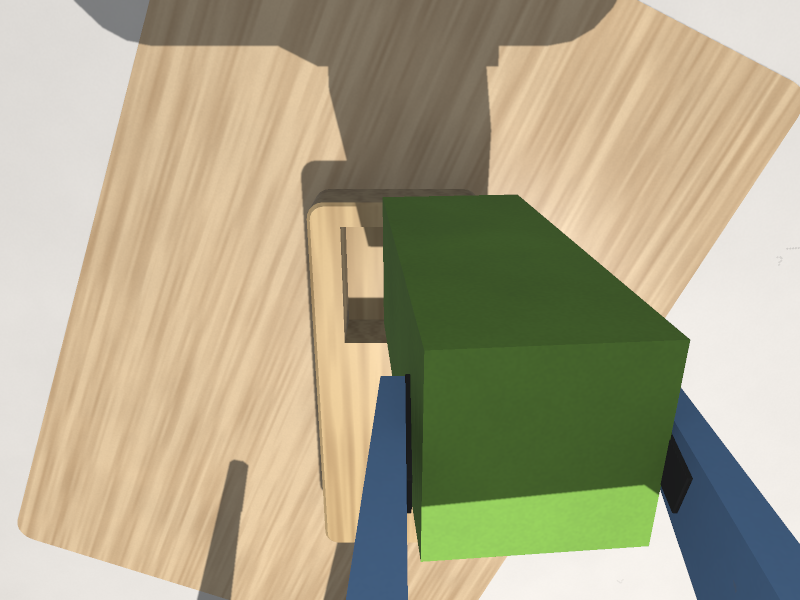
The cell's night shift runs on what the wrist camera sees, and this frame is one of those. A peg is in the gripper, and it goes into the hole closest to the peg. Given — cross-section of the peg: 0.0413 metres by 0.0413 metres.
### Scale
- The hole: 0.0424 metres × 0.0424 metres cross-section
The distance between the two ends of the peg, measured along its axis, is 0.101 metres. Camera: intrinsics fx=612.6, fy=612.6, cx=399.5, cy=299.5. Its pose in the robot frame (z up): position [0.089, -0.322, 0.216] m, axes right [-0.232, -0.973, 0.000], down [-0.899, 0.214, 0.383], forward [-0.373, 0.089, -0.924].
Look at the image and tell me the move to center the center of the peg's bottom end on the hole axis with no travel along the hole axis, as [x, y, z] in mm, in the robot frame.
[-9.7, 16.4, 0.0]

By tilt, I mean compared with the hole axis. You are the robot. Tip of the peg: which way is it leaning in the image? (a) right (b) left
b

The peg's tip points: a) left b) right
a

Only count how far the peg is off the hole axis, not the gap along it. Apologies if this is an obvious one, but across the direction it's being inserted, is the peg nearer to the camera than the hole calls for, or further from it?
nearer

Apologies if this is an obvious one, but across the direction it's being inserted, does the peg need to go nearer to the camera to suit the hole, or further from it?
further

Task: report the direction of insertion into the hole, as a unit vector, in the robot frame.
[0.00, 0.00, -1.00]
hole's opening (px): [404, 287]
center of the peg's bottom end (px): [448, 260]
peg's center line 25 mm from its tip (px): [463, 289]
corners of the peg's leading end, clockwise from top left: [382, 197], [517, 194], [508, 317], [383, 322]
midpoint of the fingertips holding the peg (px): [521, 390]
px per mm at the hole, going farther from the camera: 2.7
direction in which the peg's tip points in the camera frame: [-0.09, -0.38, 0.92]
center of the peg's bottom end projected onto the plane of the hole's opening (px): [446, 250]
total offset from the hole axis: 19 mm
